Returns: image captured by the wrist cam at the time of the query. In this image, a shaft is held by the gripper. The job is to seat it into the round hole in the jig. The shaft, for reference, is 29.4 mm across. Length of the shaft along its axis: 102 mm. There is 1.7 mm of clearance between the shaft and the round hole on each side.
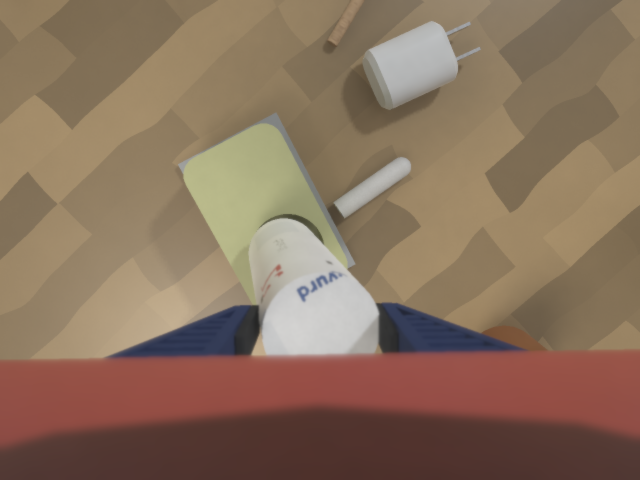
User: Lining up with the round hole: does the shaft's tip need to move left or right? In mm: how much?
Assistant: 2 mm right

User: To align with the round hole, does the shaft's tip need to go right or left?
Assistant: Right

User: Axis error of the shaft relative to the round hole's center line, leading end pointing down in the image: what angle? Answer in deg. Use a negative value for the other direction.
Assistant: -3

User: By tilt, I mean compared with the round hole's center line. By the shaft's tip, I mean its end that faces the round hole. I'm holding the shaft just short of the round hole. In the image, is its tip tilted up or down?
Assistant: Up

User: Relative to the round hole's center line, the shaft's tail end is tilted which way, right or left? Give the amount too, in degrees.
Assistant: 5° right

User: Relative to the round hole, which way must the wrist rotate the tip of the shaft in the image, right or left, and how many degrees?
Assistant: Right, 5 degrees

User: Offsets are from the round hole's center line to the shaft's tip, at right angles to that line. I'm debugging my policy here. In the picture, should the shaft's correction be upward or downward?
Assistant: Downward

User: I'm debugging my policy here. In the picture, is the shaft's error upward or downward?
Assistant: Upward
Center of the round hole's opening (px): x=288, y=250
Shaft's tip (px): x=283, y=253
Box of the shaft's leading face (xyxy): [248, 218, 318, 286]
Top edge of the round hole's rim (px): x=287, y=214
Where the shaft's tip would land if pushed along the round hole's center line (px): x=283, y=248
